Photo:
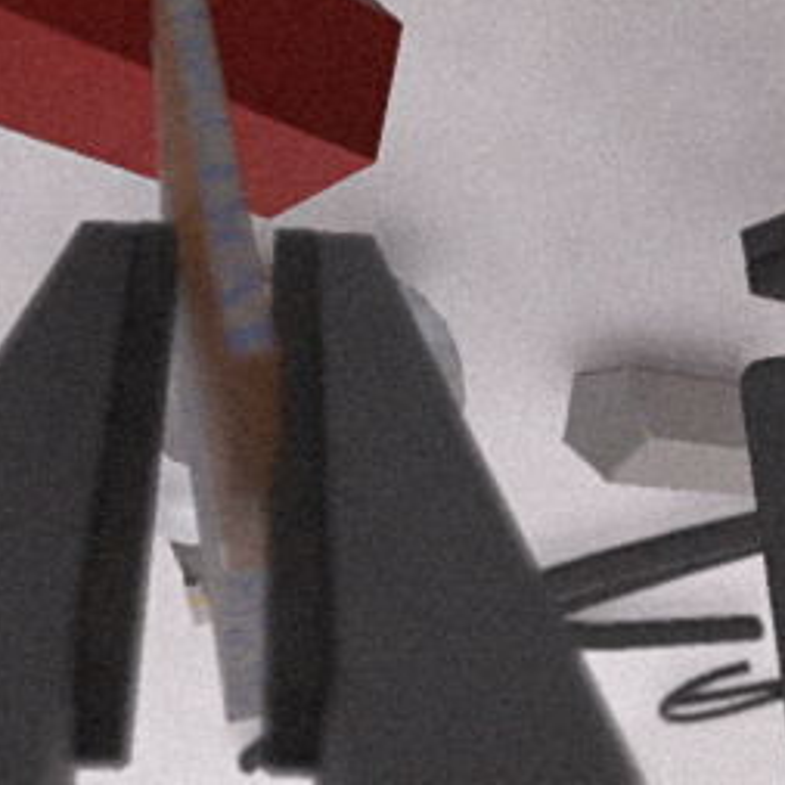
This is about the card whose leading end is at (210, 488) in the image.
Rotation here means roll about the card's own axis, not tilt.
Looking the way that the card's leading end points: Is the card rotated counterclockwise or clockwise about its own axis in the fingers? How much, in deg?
counterclockwise, 12°
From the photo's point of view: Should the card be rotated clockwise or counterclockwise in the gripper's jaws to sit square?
clockwise
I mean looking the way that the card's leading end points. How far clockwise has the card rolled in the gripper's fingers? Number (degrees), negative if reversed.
-12
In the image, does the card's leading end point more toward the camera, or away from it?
away
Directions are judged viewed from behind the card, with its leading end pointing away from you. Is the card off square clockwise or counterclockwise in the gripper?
counterclockwise
